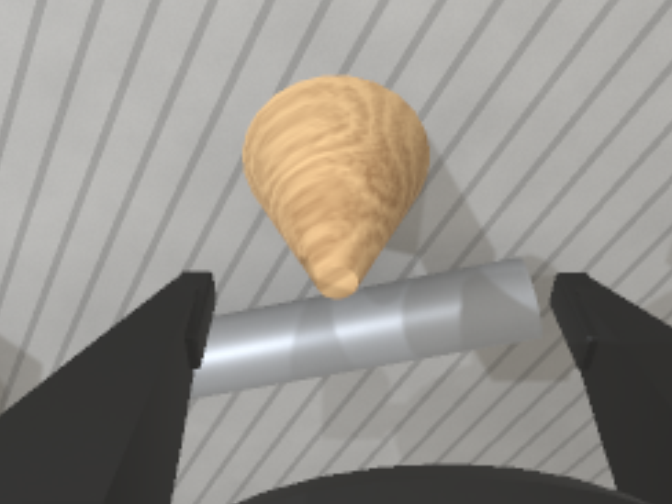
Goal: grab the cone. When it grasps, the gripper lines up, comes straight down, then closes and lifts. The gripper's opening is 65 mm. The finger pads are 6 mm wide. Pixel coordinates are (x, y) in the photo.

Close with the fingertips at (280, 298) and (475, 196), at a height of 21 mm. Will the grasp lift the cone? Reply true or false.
false
